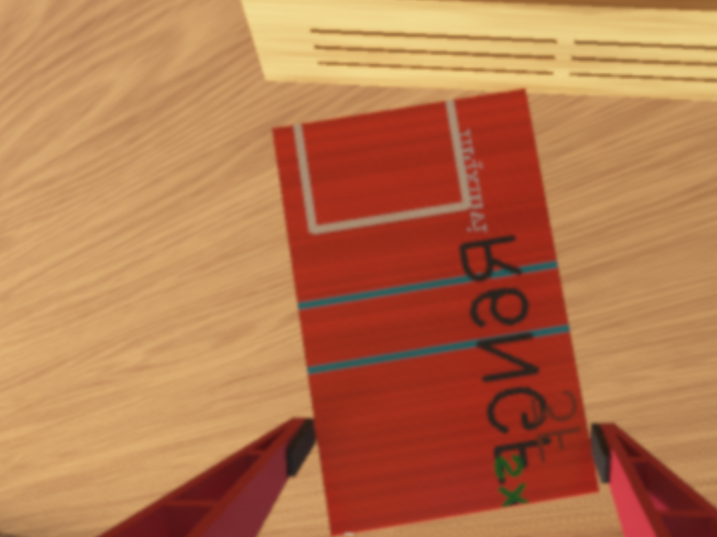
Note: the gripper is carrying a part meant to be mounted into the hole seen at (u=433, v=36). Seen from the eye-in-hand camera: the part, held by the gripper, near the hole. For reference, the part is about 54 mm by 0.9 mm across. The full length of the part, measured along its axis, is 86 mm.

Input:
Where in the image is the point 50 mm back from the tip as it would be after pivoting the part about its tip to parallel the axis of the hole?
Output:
(376, 319)
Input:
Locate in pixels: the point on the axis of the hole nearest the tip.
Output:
(426, 109)
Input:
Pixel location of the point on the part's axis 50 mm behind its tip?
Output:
(436, 338)
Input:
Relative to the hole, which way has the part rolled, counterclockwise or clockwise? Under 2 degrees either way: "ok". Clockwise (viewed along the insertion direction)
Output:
ok
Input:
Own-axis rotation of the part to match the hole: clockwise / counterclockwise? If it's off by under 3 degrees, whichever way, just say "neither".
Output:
neither
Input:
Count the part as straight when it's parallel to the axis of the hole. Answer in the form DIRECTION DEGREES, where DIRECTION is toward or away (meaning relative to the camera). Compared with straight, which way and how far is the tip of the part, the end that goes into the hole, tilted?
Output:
toward 13.3
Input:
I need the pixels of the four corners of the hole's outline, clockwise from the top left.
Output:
(314, 28), (553, 38), (552, 43), (315, 33)
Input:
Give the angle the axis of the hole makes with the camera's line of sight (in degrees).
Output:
44.9 degrees
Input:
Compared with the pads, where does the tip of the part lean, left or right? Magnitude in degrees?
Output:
Left, 10.6 degrees
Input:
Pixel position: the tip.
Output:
(399, 108)
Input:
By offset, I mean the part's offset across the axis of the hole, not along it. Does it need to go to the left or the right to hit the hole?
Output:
right
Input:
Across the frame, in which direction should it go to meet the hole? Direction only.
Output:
right
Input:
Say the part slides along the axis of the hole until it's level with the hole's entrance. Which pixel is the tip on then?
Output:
(407, 34)
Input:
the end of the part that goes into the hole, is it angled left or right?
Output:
left
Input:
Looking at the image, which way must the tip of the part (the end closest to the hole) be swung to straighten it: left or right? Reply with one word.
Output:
right
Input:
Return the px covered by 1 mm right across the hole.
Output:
4.6
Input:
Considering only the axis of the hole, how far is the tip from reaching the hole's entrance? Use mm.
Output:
20.2 mm
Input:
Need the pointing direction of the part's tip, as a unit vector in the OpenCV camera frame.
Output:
[-0.16, -0.98, 0.12]
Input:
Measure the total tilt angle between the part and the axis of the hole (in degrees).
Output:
19.5 degrees
